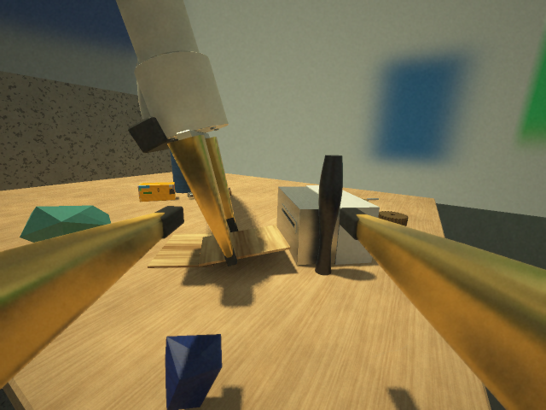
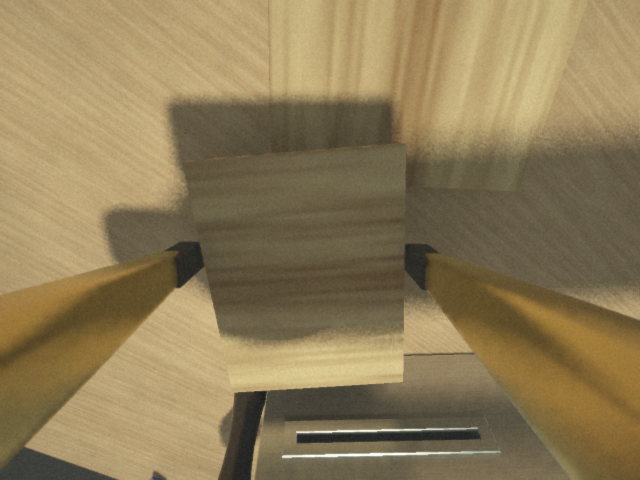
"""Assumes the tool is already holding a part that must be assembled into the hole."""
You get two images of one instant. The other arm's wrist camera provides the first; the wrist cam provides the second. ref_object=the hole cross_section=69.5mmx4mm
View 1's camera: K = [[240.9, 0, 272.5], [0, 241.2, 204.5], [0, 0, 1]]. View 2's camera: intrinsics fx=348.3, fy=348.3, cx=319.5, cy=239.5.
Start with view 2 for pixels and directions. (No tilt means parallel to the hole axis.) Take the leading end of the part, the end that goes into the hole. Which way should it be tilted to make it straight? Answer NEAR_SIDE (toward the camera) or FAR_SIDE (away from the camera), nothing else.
FAR_SIDE

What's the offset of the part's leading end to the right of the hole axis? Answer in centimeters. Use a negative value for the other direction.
-2.8

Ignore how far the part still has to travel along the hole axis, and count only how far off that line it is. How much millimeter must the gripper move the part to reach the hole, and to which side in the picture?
28 mm to the right

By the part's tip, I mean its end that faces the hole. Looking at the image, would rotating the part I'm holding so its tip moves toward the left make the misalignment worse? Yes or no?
No

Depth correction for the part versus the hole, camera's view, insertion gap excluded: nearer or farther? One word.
nearer

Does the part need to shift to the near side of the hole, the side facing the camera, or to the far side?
near
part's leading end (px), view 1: (282,235)
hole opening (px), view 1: (287,216)
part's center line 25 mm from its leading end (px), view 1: (261,239)
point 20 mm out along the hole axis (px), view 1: (271,217)
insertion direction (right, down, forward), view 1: [0.99, -0.01, 0.16]
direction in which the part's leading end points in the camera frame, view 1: [0.97, -0.15, 0.18]
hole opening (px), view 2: (387,435)
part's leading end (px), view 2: (317,385)
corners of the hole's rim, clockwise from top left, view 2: (296,432), (477,428), (481,438), (296,442)
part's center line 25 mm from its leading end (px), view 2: (311,333)
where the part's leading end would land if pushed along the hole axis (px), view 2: (317,404)
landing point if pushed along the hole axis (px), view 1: (292,235)
